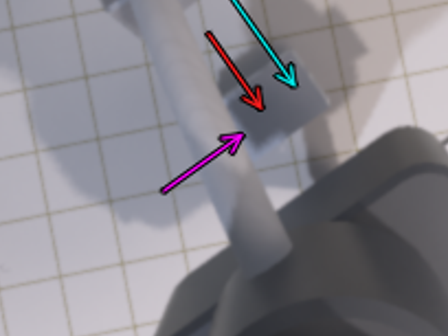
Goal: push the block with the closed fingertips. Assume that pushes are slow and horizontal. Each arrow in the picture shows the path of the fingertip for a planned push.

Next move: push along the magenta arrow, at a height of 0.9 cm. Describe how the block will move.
It slides along with almost no turn.
